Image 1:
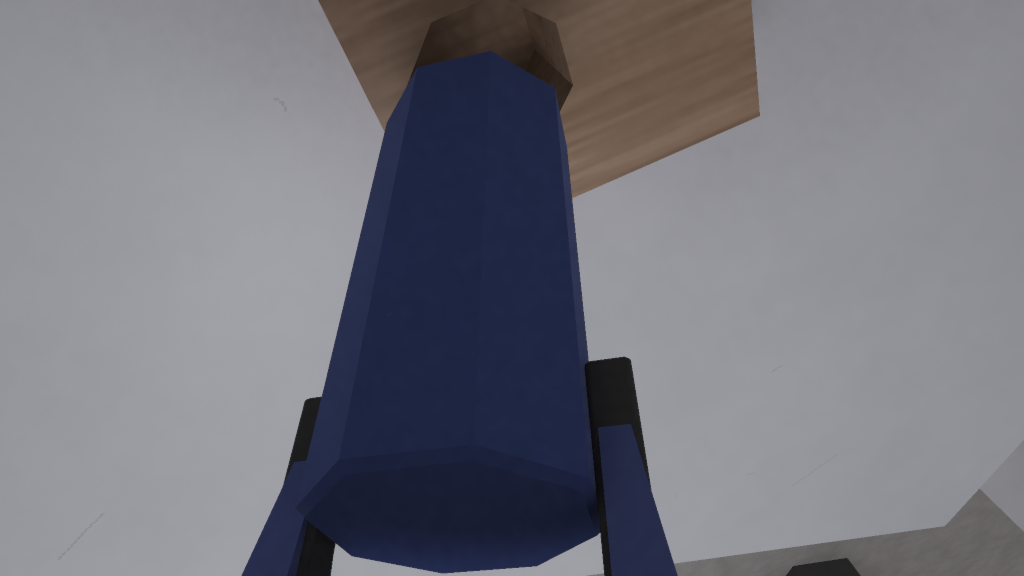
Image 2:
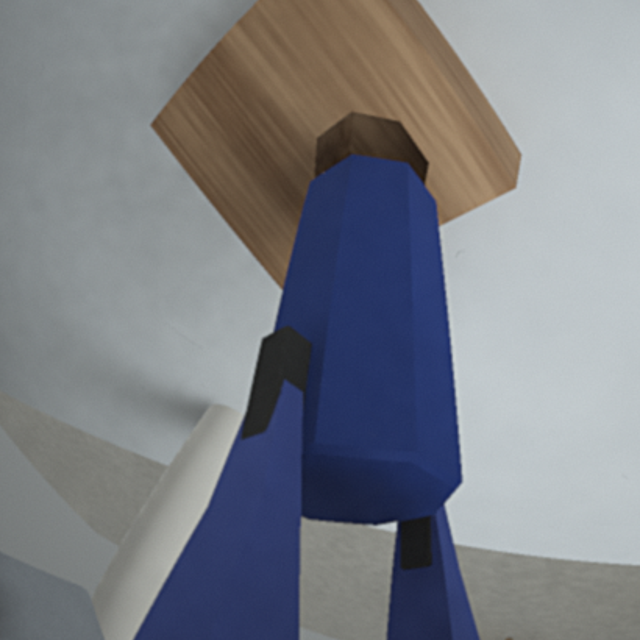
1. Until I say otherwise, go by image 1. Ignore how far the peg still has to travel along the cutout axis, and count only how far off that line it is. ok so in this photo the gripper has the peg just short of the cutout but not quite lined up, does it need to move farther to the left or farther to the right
farther to the right

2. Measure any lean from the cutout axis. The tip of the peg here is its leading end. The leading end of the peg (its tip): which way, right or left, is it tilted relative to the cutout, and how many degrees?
Right, 14°

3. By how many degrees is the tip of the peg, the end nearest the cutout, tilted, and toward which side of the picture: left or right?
14° to the right

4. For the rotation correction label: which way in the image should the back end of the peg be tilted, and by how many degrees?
Right, 14°

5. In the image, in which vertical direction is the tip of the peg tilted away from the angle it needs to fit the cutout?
Up

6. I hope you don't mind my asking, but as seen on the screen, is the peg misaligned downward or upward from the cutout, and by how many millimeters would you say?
Downward, 4.2 mm

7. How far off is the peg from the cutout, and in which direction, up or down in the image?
4.2 mm down
